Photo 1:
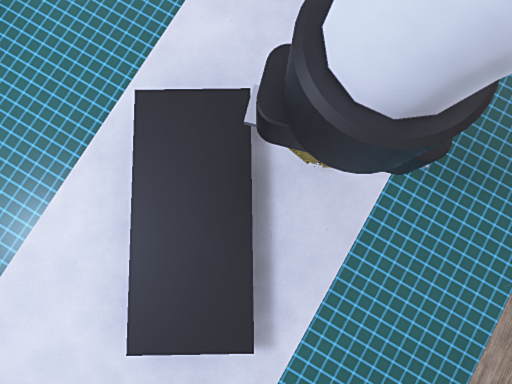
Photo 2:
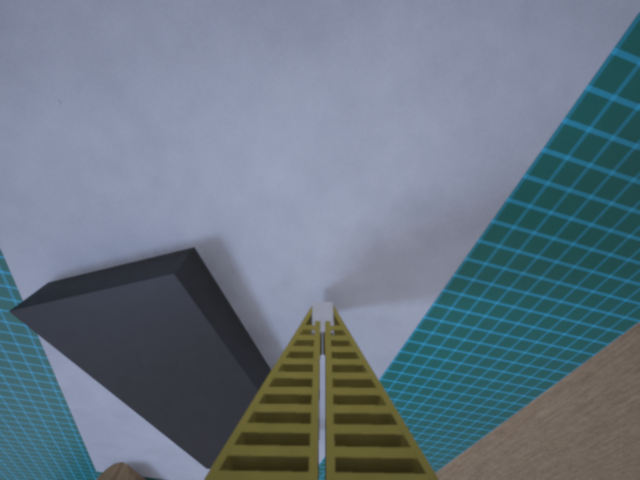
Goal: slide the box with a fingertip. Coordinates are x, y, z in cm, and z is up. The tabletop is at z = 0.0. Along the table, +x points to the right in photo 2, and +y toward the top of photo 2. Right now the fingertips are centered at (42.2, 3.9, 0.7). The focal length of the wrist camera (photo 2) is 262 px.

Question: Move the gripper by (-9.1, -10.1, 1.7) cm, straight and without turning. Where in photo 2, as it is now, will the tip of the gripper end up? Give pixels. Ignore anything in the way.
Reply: (186, 437)

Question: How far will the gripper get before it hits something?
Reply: About 4.9 cm
